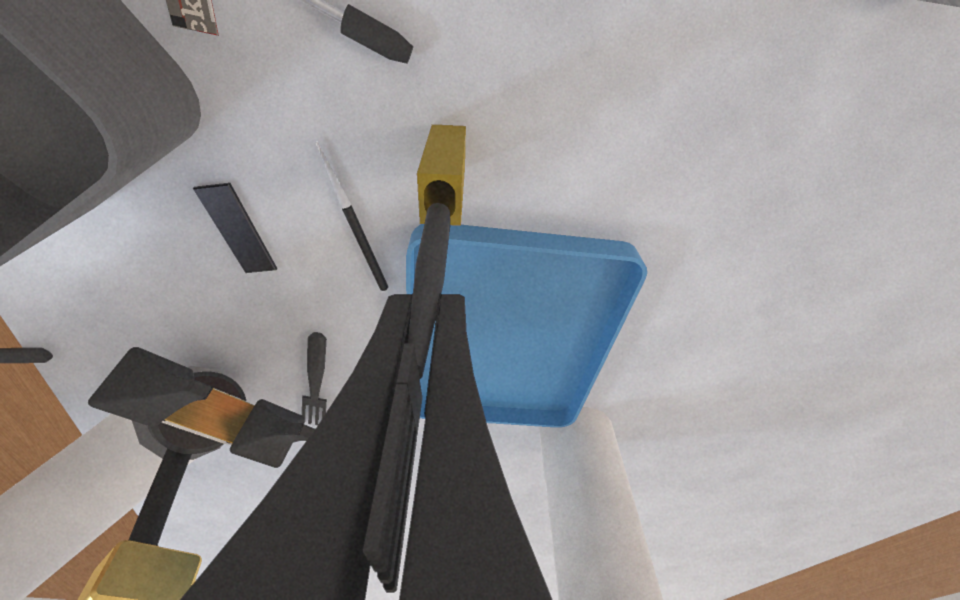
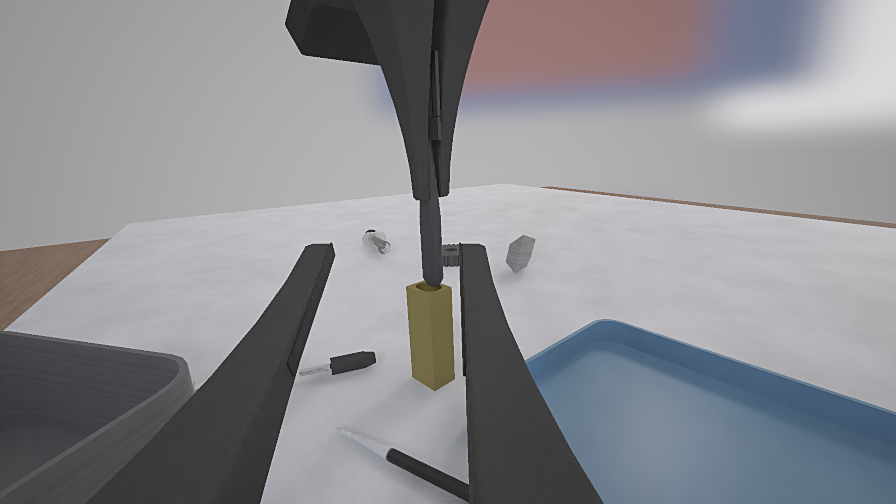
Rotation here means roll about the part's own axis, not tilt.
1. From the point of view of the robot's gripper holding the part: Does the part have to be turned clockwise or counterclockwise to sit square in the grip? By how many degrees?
0°

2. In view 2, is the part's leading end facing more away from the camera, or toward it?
away
